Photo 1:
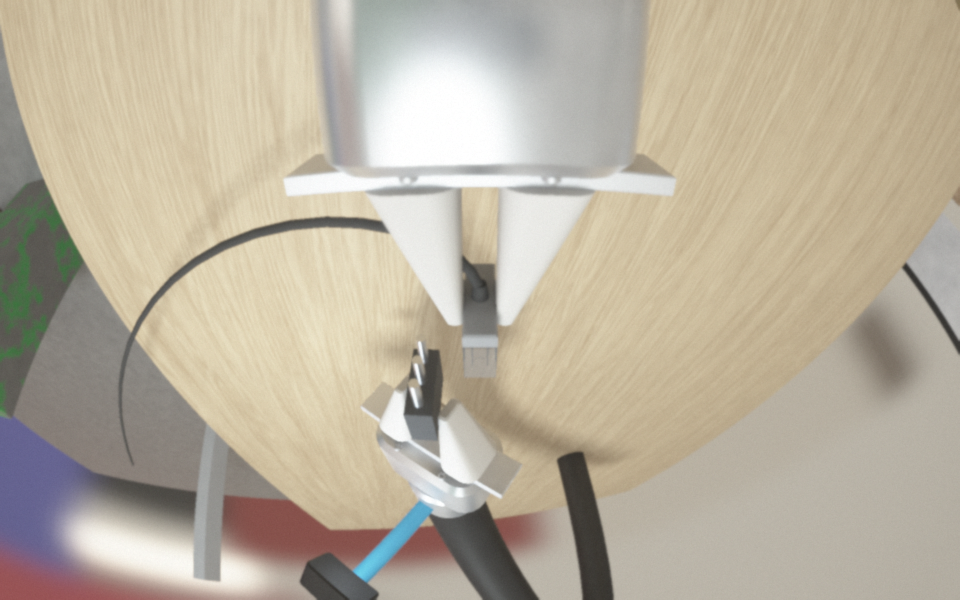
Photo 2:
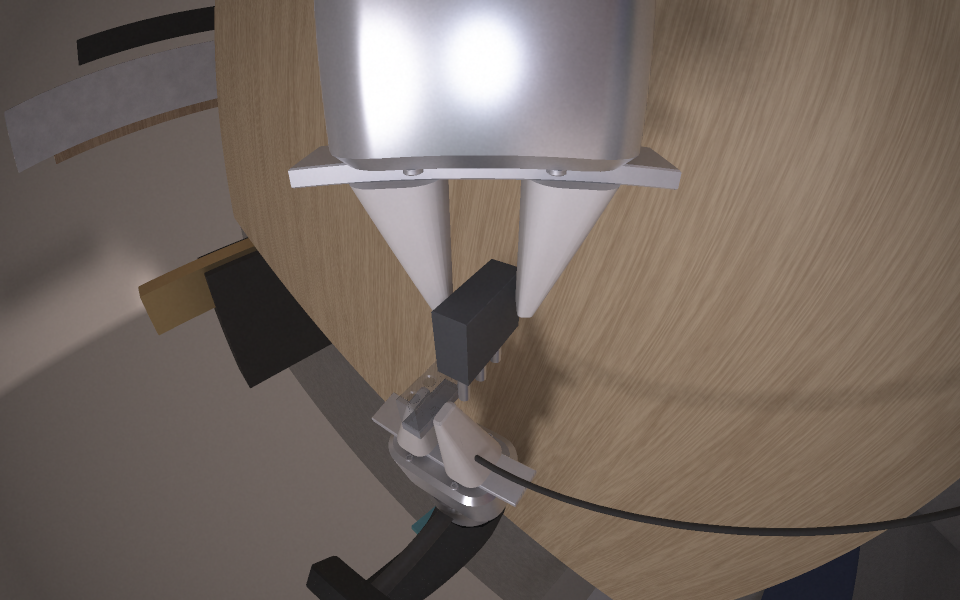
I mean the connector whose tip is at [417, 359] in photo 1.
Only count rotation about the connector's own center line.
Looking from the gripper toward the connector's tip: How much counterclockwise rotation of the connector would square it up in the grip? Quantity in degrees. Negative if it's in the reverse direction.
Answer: 31
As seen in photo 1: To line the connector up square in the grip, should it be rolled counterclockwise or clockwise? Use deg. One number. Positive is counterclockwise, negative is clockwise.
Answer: -31
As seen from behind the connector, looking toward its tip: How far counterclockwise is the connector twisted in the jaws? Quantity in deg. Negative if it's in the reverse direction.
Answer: -31
